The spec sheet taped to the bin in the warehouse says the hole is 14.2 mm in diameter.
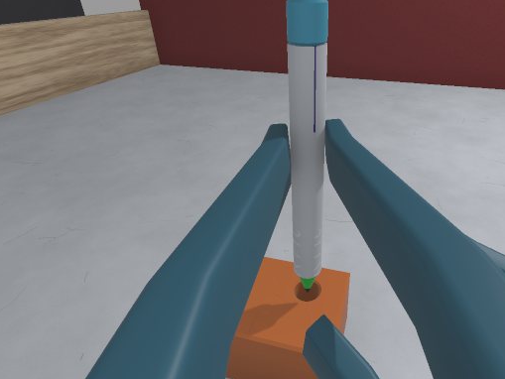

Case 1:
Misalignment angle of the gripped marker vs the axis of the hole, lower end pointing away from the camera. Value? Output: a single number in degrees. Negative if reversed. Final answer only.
0
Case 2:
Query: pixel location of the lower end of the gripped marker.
(307, 291)
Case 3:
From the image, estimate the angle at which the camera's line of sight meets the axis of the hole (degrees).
40°
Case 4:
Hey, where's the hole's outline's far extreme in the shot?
(306, 279)
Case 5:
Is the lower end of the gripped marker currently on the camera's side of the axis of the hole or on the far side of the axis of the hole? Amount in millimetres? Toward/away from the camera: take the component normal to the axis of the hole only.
Camera's side, 7 mm
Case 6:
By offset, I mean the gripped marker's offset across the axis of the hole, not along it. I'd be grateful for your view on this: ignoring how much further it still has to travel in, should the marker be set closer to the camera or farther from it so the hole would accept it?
farther
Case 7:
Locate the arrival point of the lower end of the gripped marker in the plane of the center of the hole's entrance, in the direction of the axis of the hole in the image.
(307, 299)
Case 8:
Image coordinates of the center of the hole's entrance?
(306, 289)
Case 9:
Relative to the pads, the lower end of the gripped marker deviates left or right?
Left
